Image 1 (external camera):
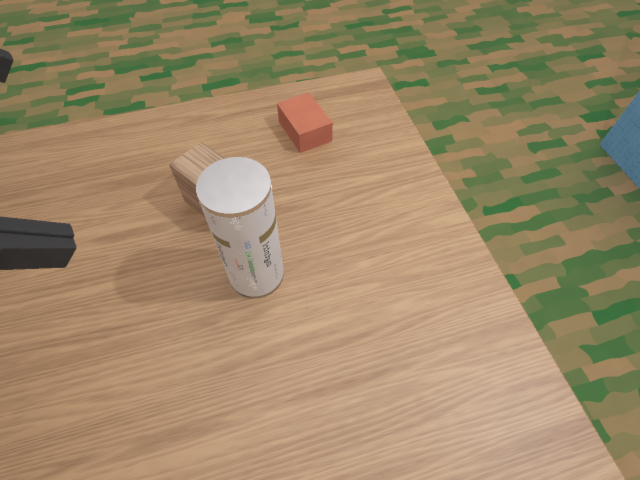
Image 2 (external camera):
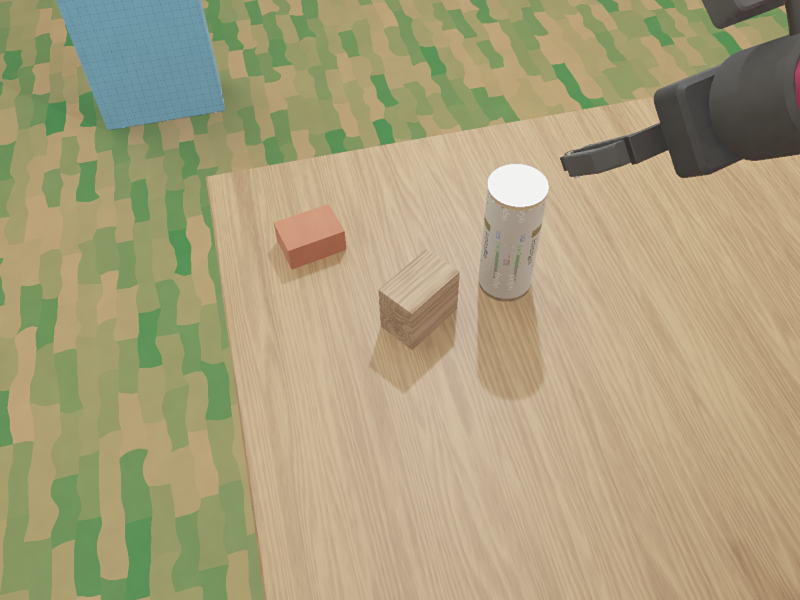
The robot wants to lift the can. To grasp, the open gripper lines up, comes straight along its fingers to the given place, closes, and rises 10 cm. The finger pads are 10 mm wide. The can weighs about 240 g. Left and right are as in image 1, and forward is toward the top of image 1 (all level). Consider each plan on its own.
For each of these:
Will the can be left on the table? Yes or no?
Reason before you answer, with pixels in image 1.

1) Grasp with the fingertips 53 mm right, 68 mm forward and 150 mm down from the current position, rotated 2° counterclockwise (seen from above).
Open fingertips: (208, 177) and (272, 270)
Their height above the table: 92 mm
Way in: clear.
The fingers overlap it by 37 mm from their tips.
Width at the pads: 52 mm
Once gripped, the pads press on it head-on.
Weight: about 240 g
Center of mass: (246, 236)
The pads can hold that.
Answer: No

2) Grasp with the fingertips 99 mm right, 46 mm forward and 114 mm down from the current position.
Open fingertips: (256, 167) and (333, 276)
Their height above the table: 127 mm
Way in: a finger hits the can at (233, 164).
Answer: Yes

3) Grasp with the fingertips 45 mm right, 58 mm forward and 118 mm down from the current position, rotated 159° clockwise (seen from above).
Open fingertips: (167, 170) and (274, 245)
Their height above the table: 123 mm
Way in: clear.
The fingers overlap it by 20 mm from their tips.
Width at the pads: 51 mm
Once gripped, the pads press on it head-on.
Weight: about 240 g
Center of mass: (246, 236)
The pads can hold that.
Answer: No
